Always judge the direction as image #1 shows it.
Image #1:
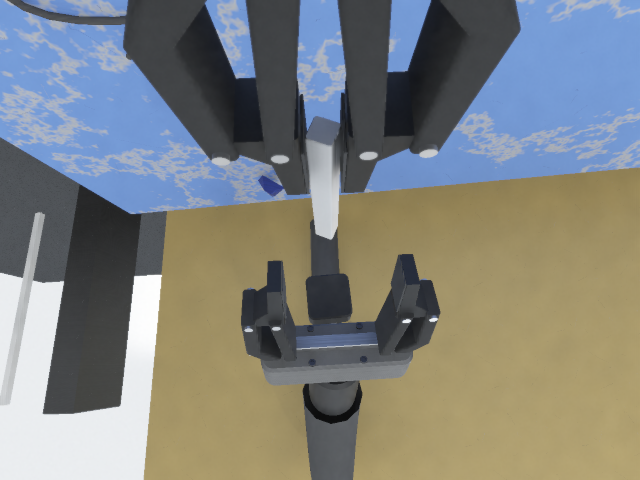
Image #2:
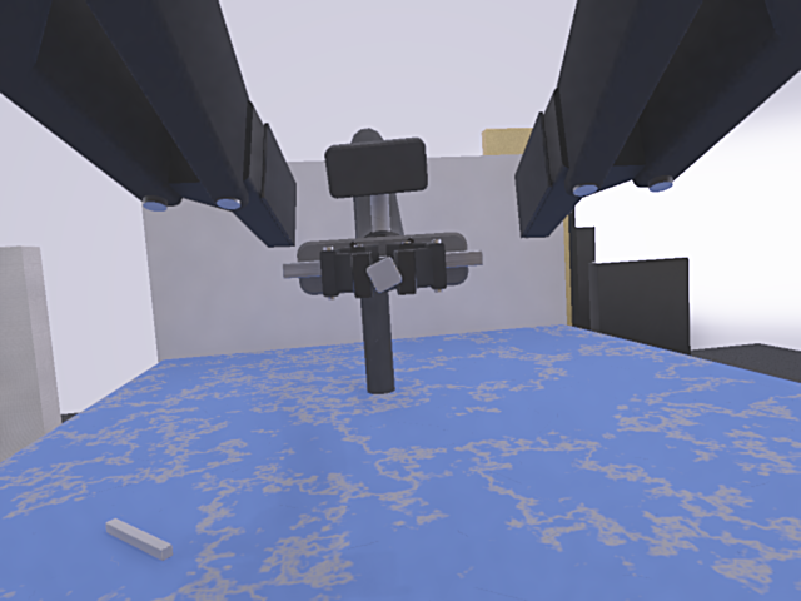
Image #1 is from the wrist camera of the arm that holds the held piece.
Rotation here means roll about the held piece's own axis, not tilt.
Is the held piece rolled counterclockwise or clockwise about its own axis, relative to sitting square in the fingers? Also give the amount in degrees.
23 degrees clockwise
